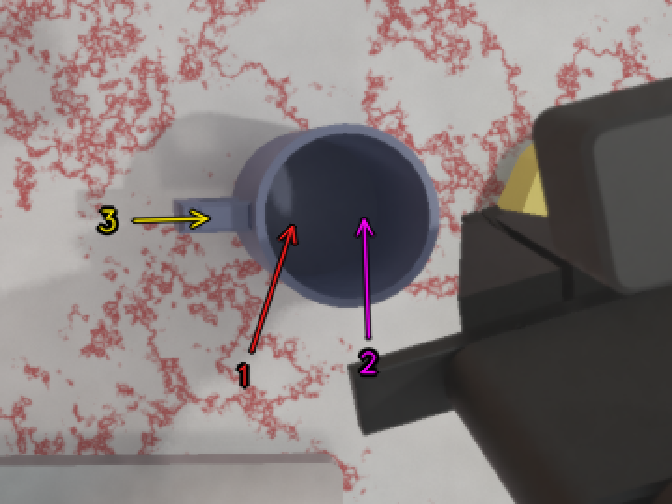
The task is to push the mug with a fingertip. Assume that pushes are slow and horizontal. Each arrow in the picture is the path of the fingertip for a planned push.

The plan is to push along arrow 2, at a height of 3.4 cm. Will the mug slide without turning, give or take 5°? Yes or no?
No
